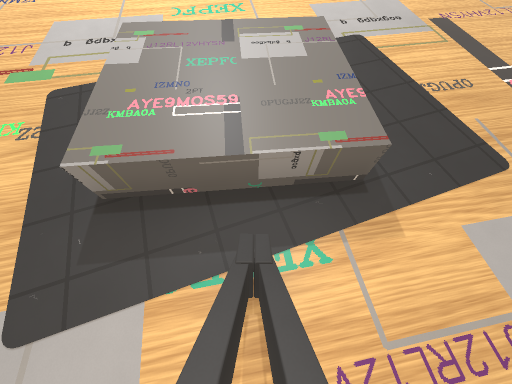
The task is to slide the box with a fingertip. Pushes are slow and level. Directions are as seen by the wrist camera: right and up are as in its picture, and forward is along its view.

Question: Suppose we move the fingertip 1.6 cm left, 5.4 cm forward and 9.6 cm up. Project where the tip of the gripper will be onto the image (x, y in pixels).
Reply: (236, 124)

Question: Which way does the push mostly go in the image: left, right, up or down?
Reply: up

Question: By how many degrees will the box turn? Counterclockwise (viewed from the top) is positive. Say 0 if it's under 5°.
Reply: 0

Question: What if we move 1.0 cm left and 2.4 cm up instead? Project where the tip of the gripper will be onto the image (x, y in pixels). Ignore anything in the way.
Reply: (238, 210)

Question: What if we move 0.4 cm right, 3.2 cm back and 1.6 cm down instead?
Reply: (261, 300)
